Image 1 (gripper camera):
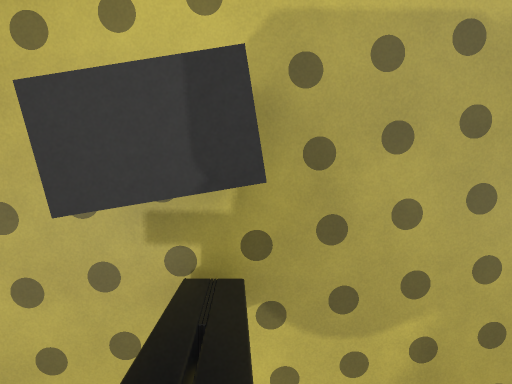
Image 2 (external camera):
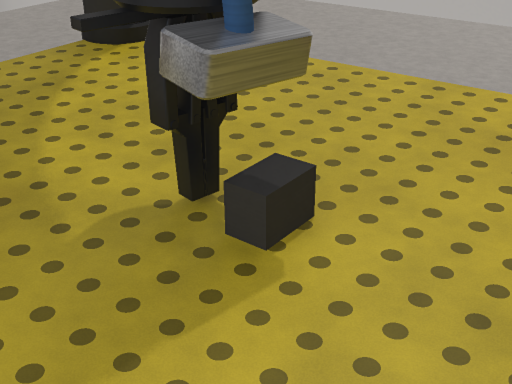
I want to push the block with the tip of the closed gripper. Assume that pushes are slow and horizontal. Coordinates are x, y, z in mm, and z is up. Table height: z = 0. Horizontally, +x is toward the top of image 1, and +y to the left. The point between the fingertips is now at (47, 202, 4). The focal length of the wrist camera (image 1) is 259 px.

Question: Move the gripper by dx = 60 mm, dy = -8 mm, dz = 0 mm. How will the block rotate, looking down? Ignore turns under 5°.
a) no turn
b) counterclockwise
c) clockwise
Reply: b

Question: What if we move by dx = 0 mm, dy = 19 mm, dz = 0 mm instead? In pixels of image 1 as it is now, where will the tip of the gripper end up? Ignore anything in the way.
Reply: (159, 299)

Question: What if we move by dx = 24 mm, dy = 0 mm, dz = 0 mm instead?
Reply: (212, 231)

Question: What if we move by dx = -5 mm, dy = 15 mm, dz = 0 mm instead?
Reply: (169, 311)
